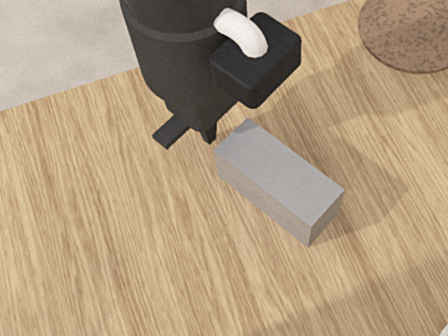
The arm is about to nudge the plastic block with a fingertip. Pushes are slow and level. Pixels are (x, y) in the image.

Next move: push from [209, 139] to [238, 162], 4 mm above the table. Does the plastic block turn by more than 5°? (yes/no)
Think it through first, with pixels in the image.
In the image, it goes mostly right.
The center of mass is at [277, 182]. Projected to the push's height, it's at [277, 191].
The push's line passes through the center of mass.
Pushing right, through the center of mass, slides it with almost no turn.
Answer: no
